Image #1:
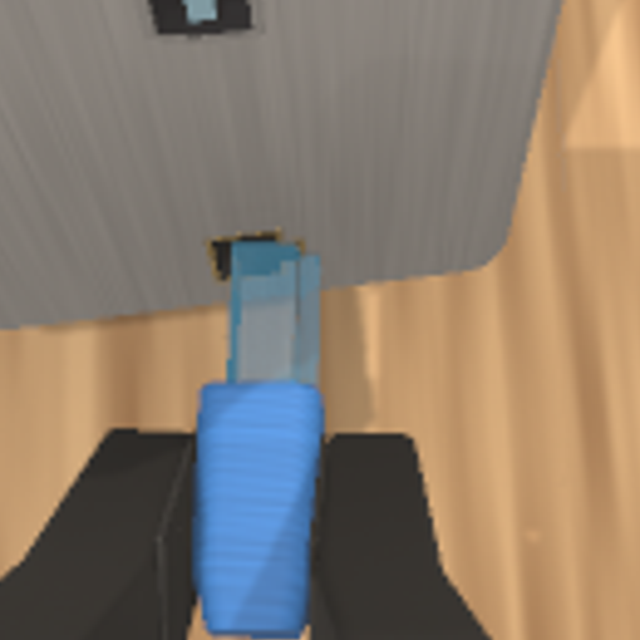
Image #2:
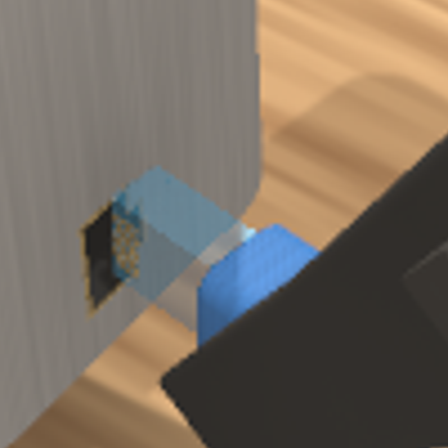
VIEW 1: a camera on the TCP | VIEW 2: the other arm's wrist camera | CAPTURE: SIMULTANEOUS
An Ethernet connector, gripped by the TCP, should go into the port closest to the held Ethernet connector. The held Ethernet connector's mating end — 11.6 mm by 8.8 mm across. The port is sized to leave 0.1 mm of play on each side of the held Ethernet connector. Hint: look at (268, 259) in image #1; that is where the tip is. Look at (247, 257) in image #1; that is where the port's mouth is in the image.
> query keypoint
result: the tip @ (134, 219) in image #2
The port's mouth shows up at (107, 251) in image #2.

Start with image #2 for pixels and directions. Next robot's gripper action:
Swing the Ethernet connector's rear end 9° toward the top of the picture and 3° away from the viewer, pivoting on its tip. Shift the Ethernet connector 0.4 cm toward the bottom of the picture and 0.2 cm away from the viewer. Then slide it straight in.
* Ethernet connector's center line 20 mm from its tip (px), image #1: (261, 444)
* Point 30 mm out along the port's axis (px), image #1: (280, 526)
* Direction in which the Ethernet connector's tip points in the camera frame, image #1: [0.02, -0.97, 0.23]
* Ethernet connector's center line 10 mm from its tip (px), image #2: (203, 267)
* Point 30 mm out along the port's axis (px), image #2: (347, 364)
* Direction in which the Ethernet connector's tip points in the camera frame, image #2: [-0.77, -0.47, 0.44]
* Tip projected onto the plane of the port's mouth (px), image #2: (118, 212)
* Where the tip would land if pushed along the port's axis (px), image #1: (266, 241)

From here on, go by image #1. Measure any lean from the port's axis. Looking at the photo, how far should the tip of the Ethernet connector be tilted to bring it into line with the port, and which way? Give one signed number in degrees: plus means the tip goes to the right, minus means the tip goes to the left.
-9°

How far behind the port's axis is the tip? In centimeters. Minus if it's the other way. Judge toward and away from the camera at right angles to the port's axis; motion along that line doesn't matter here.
-0.4

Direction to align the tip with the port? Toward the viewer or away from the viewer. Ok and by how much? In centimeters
0.4 cm away
